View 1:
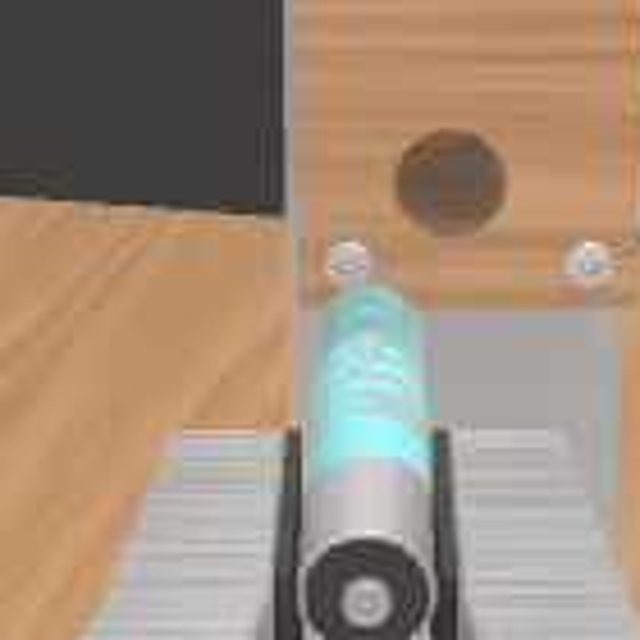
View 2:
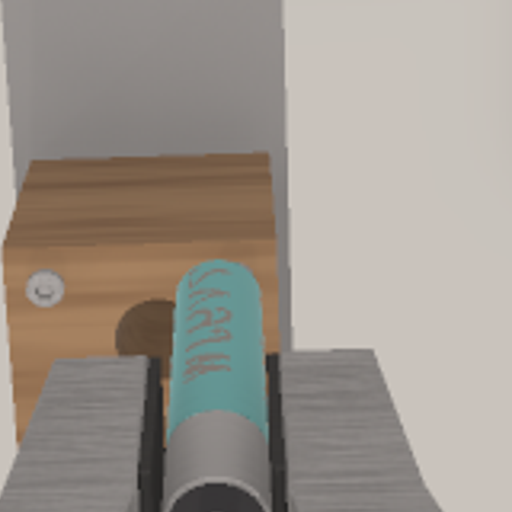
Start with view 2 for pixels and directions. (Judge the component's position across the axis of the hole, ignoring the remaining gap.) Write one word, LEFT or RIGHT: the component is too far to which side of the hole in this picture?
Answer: RIGHT
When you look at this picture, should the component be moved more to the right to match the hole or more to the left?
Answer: left
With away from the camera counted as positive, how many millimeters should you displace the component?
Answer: 12 mm
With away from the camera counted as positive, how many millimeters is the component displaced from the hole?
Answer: -12 mm
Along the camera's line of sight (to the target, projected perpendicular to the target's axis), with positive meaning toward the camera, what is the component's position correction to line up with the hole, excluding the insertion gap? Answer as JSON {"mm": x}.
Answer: {"mm": -12}
